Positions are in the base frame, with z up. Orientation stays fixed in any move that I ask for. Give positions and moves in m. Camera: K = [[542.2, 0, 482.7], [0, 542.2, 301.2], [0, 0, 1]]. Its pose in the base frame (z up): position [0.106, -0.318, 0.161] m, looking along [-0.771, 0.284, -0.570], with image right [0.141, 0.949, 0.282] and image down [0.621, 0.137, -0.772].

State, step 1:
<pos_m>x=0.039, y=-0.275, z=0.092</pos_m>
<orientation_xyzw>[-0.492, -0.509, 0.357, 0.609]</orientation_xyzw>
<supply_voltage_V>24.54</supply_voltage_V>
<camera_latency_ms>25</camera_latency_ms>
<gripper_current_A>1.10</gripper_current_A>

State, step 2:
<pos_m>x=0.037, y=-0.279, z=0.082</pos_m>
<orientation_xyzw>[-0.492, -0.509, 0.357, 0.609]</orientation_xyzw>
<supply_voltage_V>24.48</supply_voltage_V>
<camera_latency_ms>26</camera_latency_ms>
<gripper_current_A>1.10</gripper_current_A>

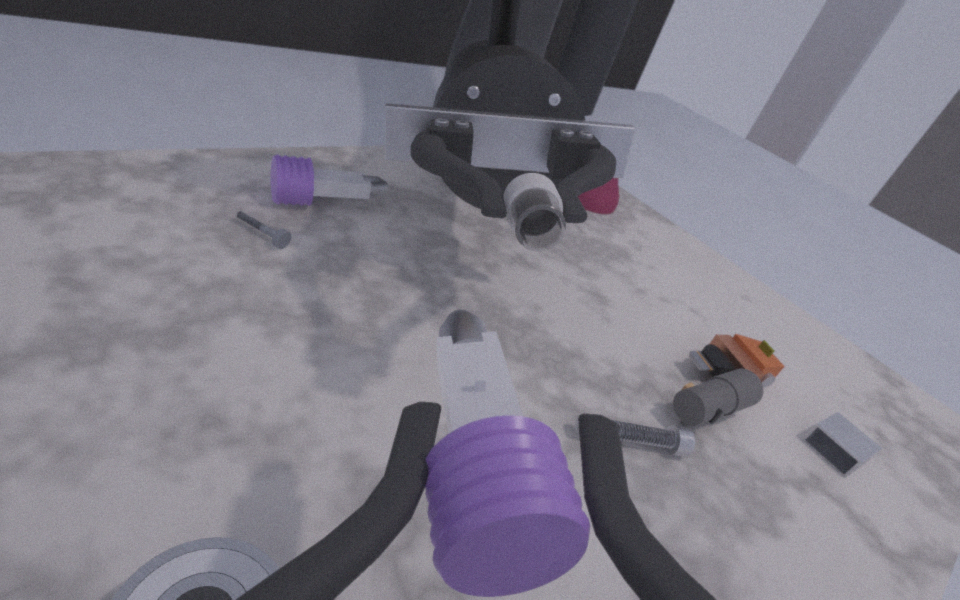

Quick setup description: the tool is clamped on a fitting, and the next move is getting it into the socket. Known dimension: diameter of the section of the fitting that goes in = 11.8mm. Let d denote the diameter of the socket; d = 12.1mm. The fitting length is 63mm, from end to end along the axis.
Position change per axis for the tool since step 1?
x=-0.002, y=-0.004, z=-0.010
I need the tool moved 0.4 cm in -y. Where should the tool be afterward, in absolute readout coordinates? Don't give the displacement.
x=0.037, y=-0.283, z=0.082
